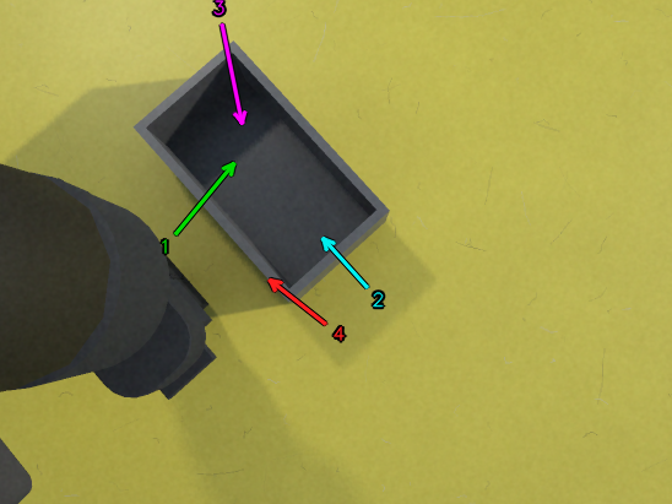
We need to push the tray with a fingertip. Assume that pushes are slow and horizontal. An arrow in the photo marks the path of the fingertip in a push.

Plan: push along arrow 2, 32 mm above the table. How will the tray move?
It slides along with almost no turn.
